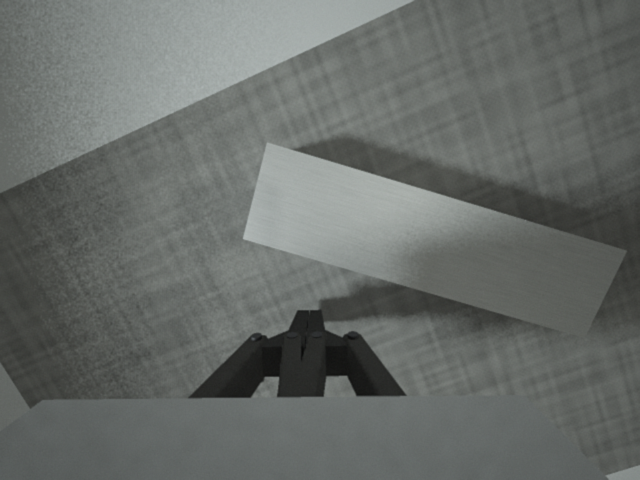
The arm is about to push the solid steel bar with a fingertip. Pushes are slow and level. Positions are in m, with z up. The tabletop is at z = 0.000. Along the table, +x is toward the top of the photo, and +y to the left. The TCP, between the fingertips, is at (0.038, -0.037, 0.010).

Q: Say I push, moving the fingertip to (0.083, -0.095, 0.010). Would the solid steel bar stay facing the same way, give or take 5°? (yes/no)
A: yes

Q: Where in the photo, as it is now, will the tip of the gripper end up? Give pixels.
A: (422, 239)
